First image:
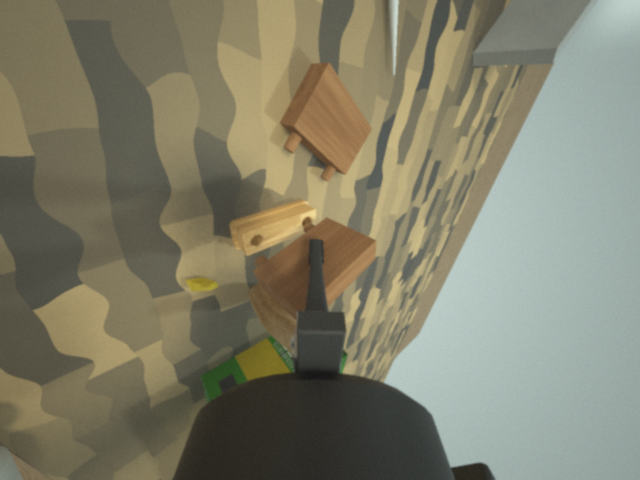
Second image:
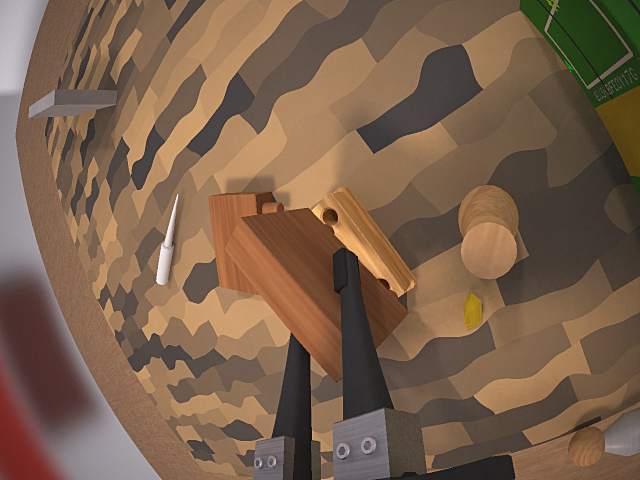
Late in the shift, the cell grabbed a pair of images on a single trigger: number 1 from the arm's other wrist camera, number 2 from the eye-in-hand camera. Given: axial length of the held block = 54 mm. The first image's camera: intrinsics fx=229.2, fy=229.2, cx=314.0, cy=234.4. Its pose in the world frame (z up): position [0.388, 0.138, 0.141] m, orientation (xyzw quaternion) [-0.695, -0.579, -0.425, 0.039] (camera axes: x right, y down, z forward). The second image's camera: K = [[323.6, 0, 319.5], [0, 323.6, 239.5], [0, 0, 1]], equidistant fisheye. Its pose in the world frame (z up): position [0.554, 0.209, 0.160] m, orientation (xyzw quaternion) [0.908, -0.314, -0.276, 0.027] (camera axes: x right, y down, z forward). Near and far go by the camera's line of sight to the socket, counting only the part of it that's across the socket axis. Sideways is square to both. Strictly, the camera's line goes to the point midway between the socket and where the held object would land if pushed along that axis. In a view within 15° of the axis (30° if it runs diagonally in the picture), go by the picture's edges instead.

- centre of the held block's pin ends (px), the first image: [284, 242]
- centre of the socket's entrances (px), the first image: [283, 231]
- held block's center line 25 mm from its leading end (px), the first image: [309, 258]
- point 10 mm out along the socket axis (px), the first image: [291, 237]
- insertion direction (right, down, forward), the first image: [-0.64, -0.44, 0.64]
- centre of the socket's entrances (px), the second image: [355, 252]
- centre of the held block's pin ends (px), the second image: [358, 264]
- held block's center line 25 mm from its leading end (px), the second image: [330, 278]
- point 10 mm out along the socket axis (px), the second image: [346, 257]
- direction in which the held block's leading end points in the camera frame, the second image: [0.55, -0.16, 0.82]
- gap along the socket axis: 9.5 mm
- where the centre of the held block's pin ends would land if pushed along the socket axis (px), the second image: [365, 258]
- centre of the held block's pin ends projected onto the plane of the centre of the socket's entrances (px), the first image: [277, 236]

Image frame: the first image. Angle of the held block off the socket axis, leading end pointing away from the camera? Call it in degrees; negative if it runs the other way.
-2

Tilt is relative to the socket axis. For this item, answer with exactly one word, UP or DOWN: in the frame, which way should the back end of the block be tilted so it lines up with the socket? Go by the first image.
DOWN

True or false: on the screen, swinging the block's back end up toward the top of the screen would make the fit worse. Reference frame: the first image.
True

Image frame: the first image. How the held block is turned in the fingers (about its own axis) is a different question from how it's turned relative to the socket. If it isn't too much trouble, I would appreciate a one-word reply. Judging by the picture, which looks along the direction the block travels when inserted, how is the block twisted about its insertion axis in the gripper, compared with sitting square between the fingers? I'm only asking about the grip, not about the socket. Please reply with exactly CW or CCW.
CCW

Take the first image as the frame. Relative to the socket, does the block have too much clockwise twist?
No.

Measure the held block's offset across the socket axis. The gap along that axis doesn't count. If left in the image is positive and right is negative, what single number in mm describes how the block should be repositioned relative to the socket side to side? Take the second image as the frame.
+5.9 mm

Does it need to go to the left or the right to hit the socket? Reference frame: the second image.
left
